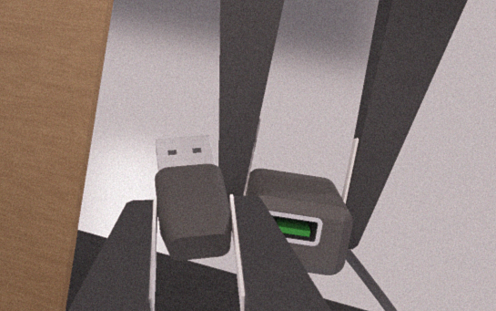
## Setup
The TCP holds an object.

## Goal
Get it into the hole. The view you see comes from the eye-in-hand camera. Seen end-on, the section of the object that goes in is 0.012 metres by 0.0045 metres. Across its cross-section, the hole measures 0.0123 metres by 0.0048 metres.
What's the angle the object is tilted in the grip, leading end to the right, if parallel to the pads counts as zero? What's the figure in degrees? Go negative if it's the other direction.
-5

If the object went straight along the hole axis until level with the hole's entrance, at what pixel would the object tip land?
(183, 142)

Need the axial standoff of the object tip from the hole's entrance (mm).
2.0 mm

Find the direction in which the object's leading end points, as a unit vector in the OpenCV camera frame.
[-0.14, -0.60, 0.78]

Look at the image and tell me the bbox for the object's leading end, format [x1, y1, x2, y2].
[154, 133, 209, 154]

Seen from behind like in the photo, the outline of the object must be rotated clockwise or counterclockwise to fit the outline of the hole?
clockwise

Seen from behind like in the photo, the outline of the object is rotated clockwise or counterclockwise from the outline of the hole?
counterclockwise

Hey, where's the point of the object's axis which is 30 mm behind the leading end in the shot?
(198, 237)

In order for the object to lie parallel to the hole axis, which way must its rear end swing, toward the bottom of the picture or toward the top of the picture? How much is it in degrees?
up, 25°

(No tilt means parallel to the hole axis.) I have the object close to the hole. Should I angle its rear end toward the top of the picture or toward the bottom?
Top

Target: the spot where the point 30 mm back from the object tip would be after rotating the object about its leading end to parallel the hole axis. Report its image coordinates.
(167, 174)

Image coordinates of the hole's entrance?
(290, 228)

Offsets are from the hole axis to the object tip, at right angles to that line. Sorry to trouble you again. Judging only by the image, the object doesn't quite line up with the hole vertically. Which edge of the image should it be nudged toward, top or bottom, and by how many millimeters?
Bottom, 19.7 mm

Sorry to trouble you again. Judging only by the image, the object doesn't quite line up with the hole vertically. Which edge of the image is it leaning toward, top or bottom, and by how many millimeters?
Top, 19.7 mm

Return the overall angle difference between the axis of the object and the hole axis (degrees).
27°
